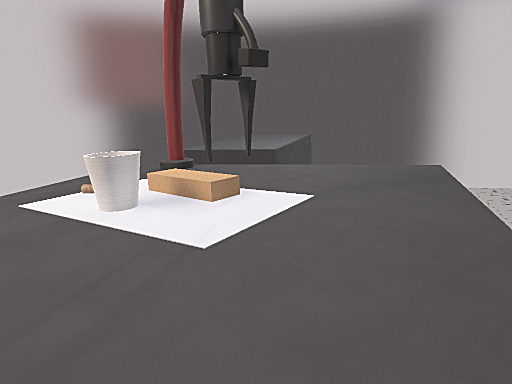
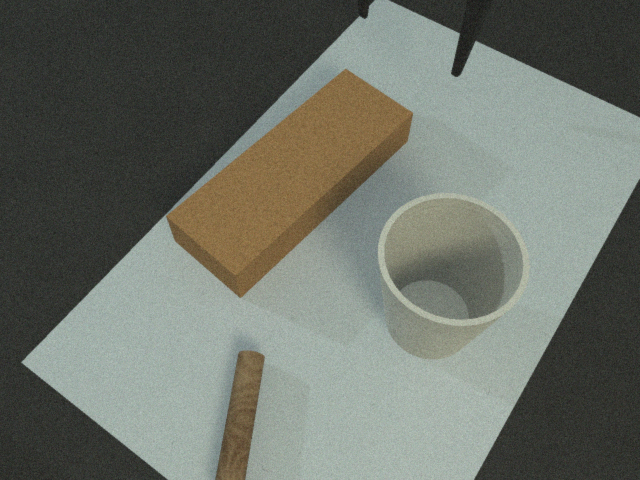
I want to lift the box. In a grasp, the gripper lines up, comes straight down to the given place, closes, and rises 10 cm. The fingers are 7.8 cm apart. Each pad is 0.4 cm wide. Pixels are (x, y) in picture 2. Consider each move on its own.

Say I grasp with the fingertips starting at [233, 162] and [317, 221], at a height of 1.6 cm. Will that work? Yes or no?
Yes

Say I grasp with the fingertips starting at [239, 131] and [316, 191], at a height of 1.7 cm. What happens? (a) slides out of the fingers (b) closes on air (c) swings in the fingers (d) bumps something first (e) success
d

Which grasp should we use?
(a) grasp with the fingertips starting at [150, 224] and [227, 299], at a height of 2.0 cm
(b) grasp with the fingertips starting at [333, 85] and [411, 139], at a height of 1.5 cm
(b)

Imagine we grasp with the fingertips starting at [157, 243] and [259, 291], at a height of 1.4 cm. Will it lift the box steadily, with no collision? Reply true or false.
false

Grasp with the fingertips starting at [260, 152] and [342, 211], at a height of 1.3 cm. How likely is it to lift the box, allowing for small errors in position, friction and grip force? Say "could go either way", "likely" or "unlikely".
likely

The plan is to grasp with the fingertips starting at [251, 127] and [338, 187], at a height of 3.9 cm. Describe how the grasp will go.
The fingers miss it, and close on air.

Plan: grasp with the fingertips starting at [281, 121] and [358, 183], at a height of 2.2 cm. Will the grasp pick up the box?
Yes.

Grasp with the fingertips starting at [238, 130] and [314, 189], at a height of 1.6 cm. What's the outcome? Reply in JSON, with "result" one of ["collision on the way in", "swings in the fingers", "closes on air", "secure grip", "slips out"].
{"result": "collision on the way in"}

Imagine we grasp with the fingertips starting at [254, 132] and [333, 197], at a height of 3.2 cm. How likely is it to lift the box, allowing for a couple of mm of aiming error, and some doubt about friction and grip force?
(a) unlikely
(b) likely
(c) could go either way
c
